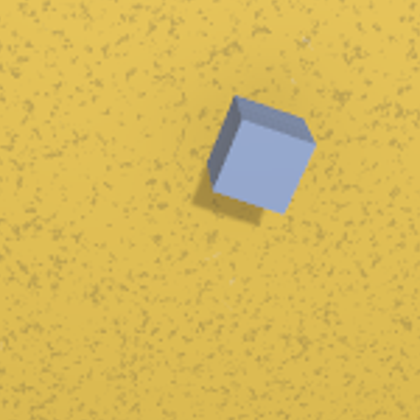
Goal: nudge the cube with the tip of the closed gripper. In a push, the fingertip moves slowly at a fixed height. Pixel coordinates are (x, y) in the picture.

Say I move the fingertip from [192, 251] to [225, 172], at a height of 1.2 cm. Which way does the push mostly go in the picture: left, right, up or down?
up

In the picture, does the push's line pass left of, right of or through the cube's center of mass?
Left of it

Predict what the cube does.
It slides, and turns clockwise by about 30° (seen from above).
